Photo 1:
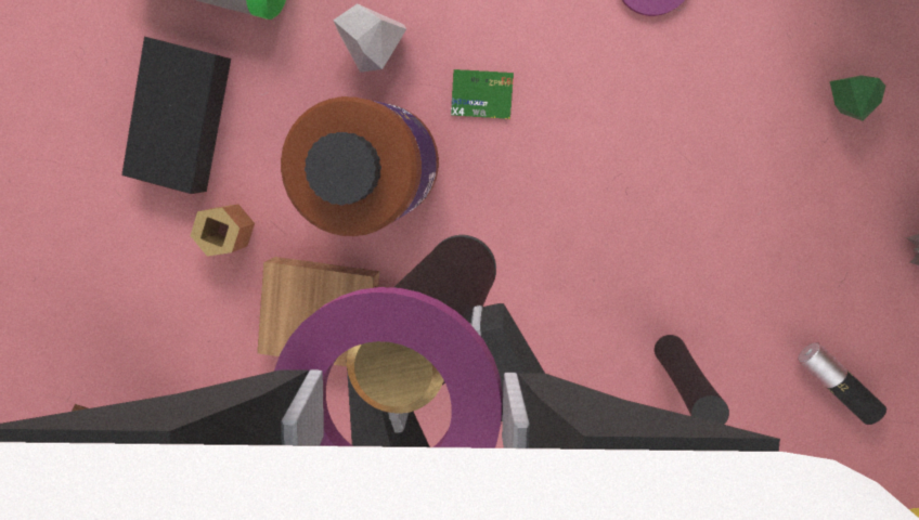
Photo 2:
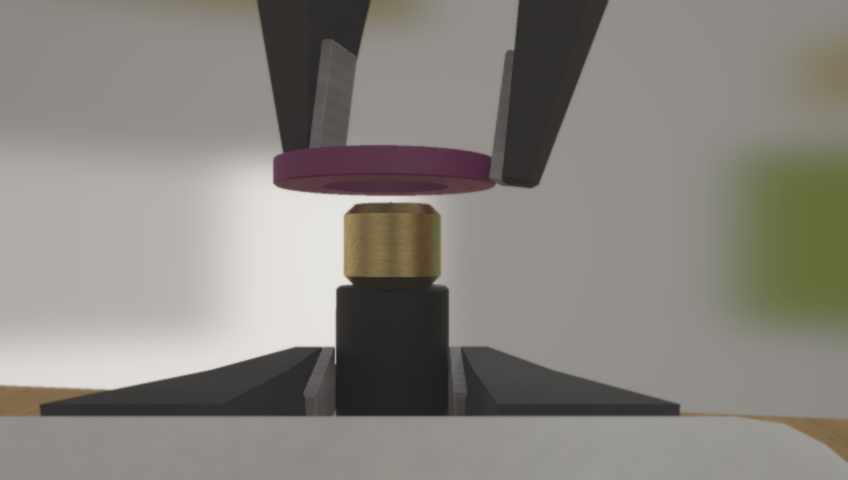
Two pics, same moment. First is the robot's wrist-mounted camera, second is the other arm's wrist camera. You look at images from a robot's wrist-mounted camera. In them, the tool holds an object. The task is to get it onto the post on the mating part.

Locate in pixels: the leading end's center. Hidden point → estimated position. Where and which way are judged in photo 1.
(389, 398)
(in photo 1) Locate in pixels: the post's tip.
(393, 368)
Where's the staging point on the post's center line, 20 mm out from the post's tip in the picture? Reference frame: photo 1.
(364, 410)
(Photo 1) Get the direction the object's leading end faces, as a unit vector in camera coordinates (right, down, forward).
[0.13, -0.17, 0.98]
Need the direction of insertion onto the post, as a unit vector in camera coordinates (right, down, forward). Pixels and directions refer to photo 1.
[0.13, -0.17, 0.98]
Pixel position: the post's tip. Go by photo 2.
(392, 204)
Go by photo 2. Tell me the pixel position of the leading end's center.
(385, 187)
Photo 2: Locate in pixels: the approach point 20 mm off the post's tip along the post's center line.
(392, 98)
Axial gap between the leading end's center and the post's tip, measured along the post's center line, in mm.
2.9 mm
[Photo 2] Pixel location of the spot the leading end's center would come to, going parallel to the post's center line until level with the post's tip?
(385, 203)
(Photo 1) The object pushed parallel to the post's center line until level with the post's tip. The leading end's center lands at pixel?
(393, 392)
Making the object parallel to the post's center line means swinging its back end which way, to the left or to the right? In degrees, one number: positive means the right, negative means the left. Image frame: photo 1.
0.0
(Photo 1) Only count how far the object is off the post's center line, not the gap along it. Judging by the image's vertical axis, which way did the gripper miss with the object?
Down
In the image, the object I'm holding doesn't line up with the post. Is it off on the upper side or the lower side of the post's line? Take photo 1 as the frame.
lower
